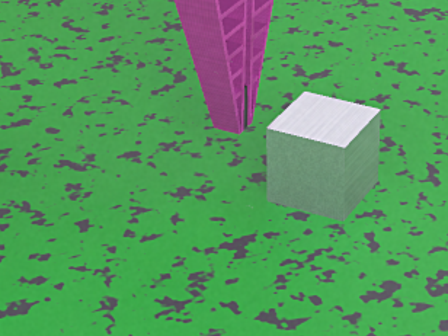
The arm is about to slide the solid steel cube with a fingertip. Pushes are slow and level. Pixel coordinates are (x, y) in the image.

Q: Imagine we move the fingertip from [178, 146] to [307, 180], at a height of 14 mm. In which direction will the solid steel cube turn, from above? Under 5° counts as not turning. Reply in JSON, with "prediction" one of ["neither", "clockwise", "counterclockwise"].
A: {"prediction": "counterclockwise"}

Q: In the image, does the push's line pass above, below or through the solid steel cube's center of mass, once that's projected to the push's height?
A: Below it

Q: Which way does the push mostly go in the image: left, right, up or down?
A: right
